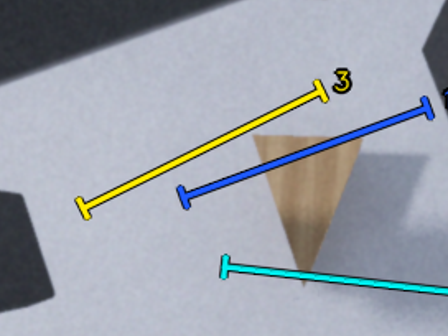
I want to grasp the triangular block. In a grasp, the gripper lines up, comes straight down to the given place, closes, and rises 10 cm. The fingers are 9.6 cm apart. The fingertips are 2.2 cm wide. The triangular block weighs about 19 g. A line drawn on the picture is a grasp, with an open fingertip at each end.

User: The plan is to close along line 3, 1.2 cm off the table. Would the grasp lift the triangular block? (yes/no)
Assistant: no
